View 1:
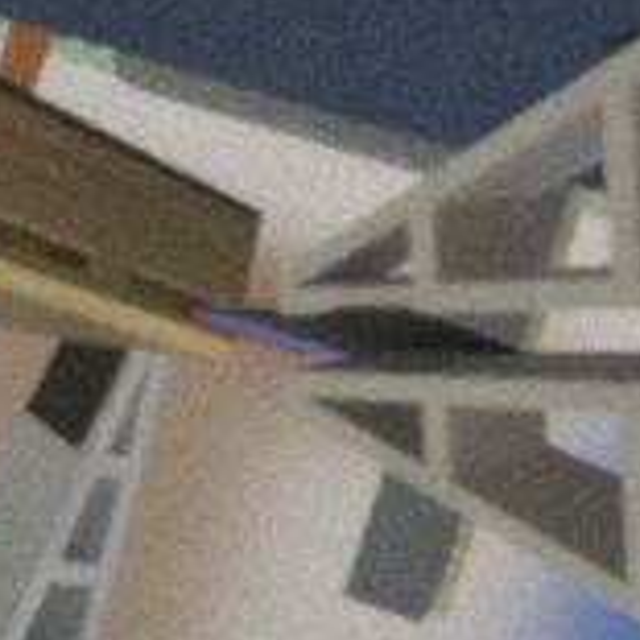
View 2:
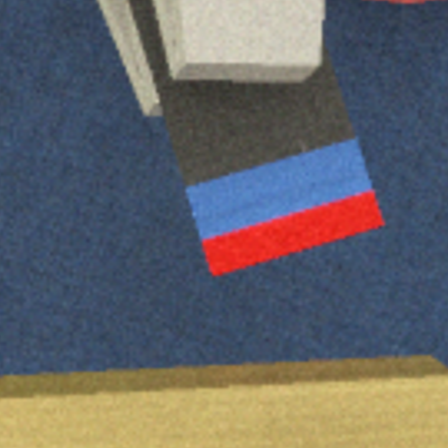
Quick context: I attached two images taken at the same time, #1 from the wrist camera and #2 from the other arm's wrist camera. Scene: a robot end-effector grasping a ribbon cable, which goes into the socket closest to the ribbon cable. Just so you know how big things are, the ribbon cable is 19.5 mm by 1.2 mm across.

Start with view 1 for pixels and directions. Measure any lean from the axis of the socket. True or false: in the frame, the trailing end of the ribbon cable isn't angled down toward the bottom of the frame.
True
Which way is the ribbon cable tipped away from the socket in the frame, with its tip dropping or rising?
dropping
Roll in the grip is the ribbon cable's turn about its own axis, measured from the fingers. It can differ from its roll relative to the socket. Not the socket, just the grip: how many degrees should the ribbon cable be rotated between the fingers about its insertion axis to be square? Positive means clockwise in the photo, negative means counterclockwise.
-21°
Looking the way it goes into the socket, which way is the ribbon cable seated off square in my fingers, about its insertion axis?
Clockwise
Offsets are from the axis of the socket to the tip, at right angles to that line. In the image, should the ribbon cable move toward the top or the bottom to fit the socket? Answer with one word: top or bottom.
top
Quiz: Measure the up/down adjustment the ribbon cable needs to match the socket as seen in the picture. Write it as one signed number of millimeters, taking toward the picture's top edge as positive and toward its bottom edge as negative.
+3 mm
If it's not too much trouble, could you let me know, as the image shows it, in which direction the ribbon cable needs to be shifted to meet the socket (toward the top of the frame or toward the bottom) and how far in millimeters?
Toward the top of the frame, 3 mm
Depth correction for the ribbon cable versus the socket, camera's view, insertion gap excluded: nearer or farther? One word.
farther
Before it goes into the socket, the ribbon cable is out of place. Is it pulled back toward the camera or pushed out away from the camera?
Pulled back
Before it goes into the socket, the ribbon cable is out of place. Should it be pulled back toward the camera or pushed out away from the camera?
Pushed out
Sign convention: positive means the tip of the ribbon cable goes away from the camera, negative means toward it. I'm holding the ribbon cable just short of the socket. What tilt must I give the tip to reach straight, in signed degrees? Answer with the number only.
-14
